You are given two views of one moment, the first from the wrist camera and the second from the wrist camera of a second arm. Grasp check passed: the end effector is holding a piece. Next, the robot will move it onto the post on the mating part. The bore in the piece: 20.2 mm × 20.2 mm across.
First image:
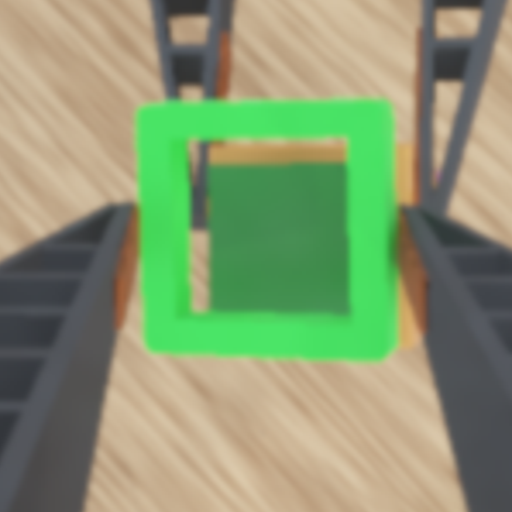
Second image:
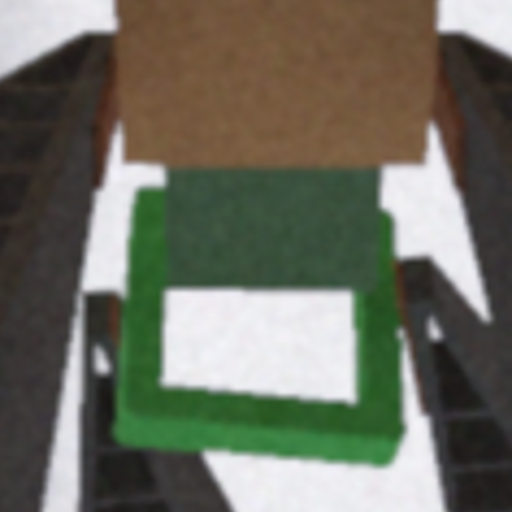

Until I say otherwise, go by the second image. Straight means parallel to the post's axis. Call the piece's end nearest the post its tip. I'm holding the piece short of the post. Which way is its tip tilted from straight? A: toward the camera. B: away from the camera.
A
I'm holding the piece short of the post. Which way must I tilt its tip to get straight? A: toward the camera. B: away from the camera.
B
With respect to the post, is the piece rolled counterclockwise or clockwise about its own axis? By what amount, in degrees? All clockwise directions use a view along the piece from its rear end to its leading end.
0.1 deg clockwise
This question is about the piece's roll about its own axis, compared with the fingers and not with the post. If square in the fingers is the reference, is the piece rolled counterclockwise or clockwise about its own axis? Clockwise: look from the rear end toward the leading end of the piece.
counterclockwise
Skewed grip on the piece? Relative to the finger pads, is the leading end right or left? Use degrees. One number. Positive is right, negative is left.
17.6
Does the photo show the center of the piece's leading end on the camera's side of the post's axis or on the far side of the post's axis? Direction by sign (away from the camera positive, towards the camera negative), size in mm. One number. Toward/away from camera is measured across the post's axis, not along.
-2
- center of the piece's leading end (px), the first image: [273, 224]
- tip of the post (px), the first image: [290, 245]
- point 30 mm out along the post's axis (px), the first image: [251, 245]
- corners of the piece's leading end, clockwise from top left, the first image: [152, 102], [394, 97], [400, 353], [161, 344]
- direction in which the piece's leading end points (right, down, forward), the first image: [0.34, -0.08, 0.94]
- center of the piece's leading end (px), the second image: [265, 305]
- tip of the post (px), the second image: [270, 216]
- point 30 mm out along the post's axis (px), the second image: [268, 408]
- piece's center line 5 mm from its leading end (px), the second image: [257, 332]
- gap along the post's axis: 11 mm
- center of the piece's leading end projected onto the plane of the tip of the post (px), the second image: [266, 233]
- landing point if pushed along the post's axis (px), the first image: [286, 225]
